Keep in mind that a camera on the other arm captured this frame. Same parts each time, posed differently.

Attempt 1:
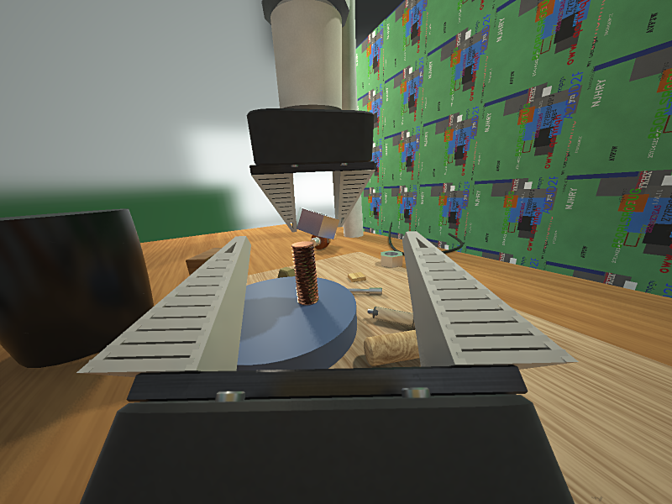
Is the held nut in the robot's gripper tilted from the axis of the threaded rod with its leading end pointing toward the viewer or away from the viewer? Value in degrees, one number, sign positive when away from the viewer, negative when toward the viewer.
-3

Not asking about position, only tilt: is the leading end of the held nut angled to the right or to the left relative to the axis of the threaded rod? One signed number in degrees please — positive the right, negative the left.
-21

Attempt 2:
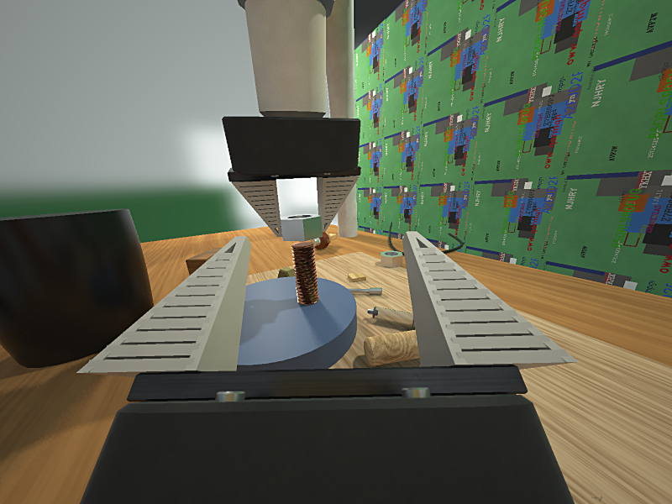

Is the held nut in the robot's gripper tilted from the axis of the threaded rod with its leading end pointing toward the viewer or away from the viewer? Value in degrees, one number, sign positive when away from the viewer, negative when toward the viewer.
0

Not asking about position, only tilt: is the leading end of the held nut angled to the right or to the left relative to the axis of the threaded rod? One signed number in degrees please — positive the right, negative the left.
0

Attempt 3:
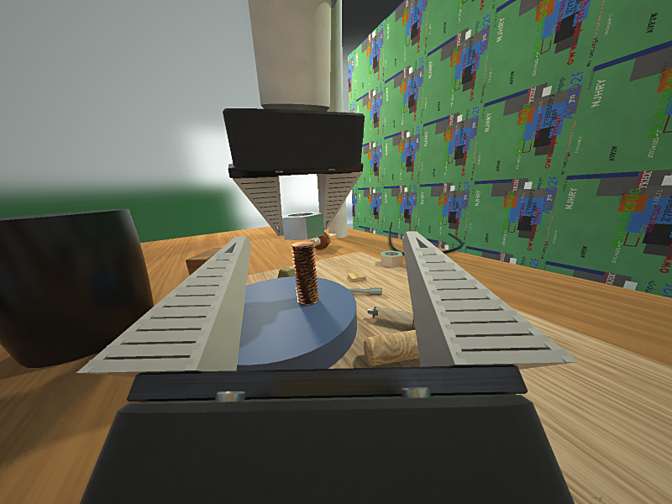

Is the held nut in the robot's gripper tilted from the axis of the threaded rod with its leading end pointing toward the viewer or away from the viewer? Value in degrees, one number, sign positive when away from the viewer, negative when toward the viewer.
0

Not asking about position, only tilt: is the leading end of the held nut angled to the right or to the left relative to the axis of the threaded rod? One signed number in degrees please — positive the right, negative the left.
0

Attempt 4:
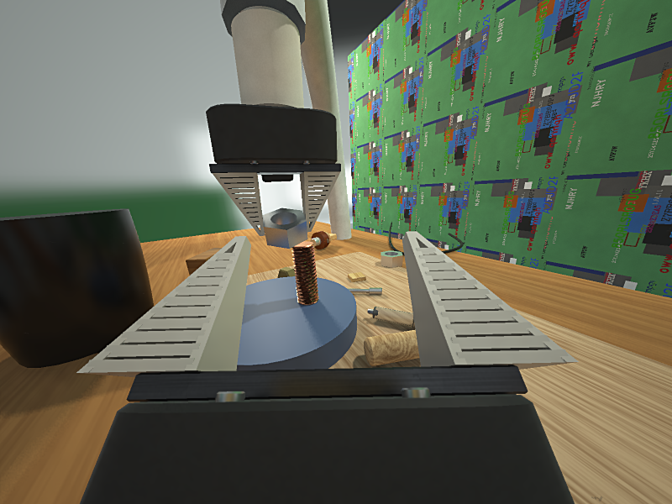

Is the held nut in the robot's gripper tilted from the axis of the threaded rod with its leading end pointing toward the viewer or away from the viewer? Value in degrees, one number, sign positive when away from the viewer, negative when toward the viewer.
22

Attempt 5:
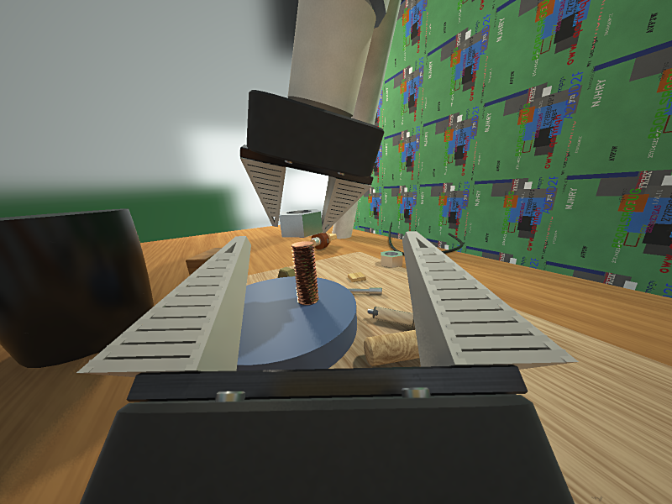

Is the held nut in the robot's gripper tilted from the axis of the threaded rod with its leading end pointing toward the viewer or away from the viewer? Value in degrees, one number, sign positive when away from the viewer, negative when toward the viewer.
2

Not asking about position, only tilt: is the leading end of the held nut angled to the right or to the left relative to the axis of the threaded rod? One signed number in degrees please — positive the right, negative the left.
0

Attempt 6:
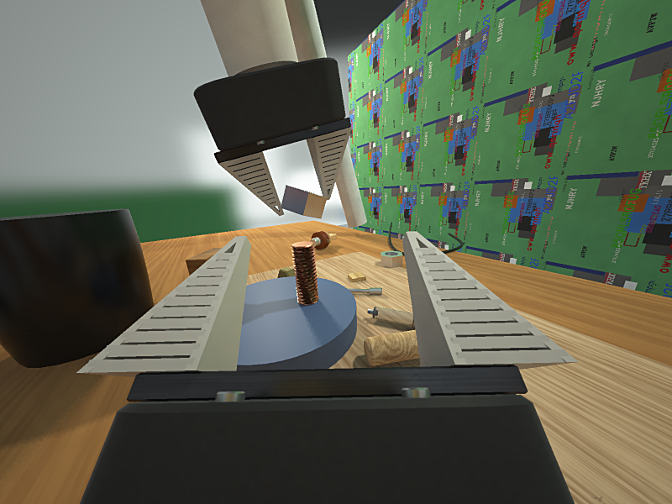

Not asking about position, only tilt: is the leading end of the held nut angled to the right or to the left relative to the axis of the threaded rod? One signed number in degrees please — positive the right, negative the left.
-20
